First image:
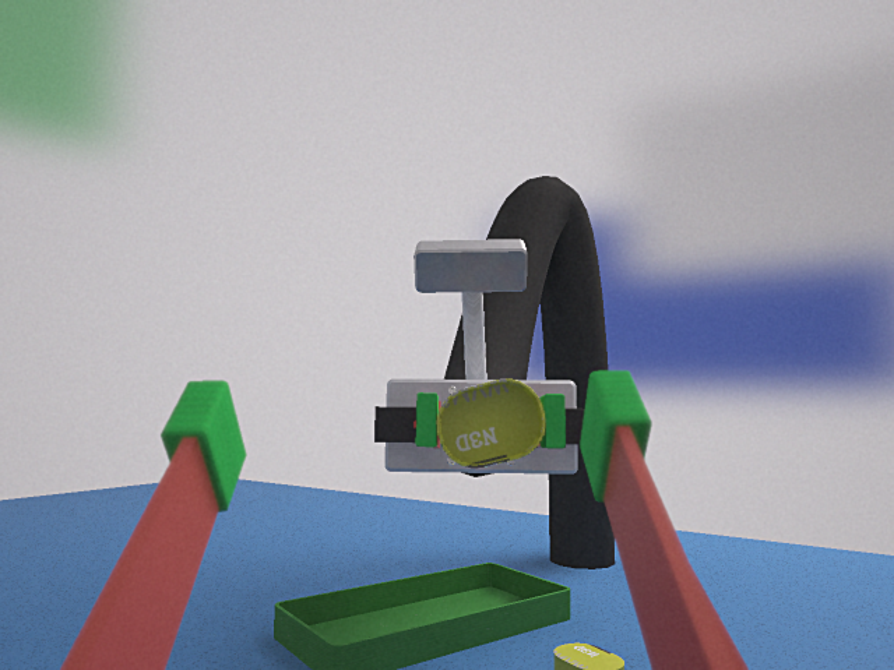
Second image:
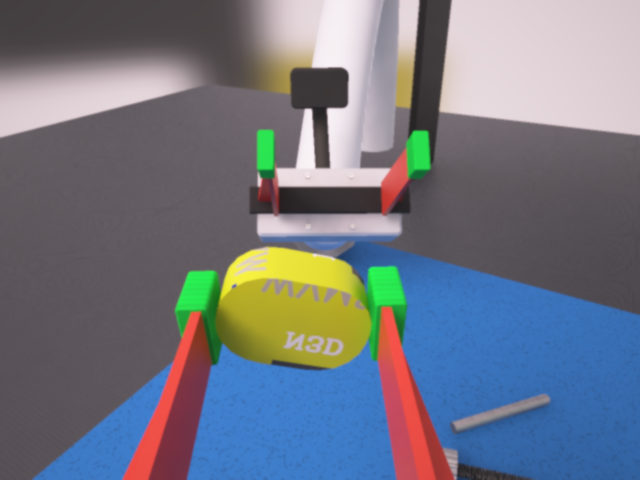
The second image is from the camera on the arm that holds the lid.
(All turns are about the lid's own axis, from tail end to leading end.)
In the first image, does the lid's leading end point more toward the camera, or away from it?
Toward

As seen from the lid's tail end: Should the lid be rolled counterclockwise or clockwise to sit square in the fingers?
Counterclockwise
